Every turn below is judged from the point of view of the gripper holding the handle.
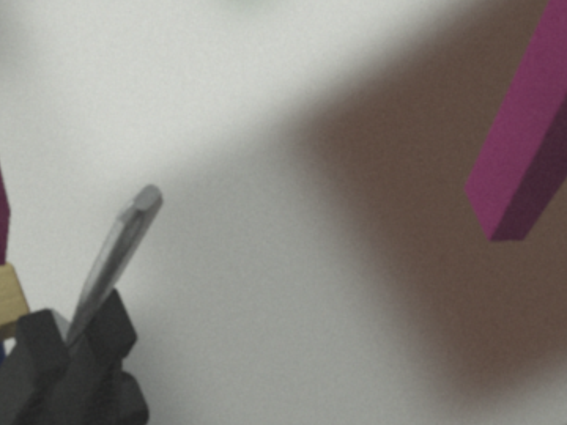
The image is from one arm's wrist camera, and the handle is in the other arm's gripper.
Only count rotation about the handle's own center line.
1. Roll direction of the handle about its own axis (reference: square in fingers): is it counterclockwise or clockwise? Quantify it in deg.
30° clockwise
